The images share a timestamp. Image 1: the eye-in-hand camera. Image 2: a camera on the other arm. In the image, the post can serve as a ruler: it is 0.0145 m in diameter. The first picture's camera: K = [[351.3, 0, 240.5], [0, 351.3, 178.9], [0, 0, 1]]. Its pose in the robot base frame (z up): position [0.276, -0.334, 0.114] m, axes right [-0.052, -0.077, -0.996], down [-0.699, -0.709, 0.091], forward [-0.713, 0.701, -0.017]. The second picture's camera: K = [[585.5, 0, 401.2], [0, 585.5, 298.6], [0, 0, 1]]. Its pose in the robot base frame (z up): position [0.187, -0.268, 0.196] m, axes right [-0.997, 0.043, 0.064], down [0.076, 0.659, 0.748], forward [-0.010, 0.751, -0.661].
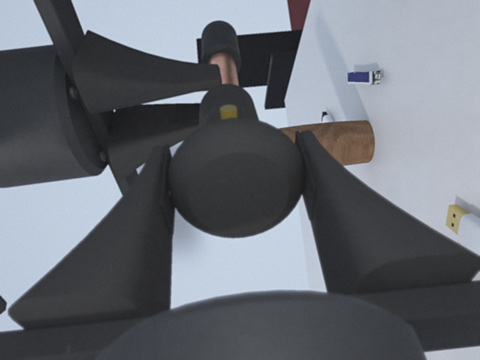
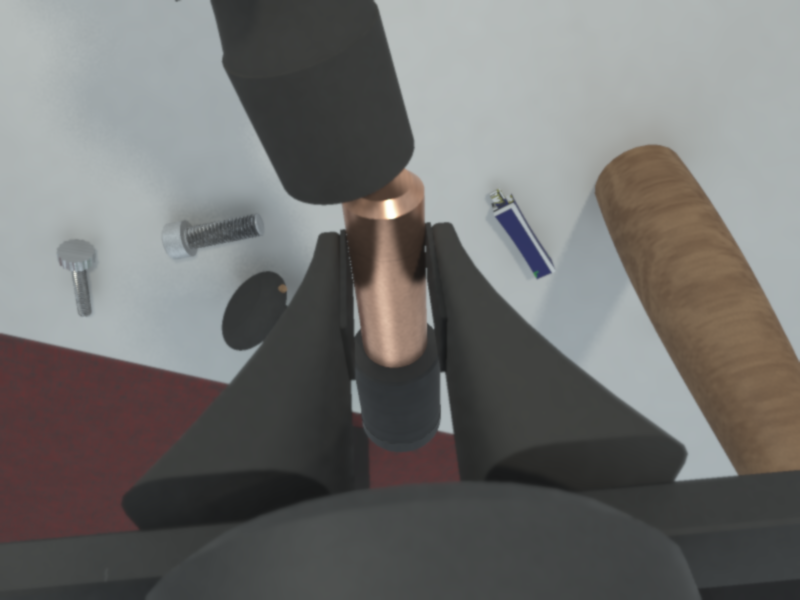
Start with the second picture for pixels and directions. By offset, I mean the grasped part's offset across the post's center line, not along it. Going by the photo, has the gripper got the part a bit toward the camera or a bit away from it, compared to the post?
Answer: A bit away from the camera, 0.9 mm.
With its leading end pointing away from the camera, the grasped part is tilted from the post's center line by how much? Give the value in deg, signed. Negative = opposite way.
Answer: -1
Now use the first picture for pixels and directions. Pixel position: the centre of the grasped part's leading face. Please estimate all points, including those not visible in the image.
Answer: (227, 110)
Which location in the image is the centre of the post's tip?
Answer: (226, 115)
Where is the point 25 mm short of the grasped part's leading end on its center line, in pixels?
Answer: (231, 138)
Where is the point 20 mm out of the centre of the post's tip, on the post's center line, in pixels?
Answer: (228, 144)
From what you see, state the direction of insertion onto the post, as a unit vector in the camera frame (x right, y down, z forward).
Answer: [-0.08, -0.71, 0.70]
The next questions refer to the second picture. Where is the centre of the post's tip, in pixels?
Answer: (381, 181)
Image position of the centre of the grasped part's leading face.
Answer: (347, 160)
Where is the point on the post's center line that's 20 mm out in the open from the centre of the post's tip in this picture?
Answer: (371, 68)
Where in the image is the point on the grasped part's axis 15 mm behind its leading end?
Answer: (315, 75)
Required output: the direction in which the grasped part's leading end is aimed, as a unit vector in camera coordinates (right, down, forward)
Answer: [0.24, 0.65, 0.72]
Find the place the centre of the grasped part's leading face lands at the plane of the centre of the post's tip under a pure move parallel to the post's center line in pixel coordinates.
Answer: (350, 181)
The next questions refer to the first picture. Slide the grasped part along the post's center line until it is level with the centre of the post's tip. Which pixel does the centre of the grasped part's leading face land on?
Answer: (226, 104)
